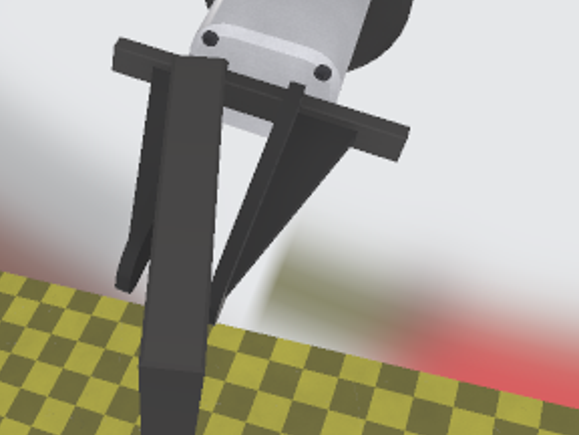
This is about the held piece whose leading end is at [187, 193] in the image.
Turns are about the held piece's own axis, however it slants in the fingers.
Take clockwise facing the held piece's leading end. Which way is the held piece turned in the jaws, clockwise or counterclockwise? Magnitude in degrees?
Counterclockwise, 15 degrees

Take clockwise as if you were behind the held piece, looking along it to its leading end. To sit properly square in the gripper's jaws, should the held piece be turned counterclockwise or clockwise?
Counterclockwise

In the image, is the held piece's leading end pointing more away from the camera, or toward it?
Toward
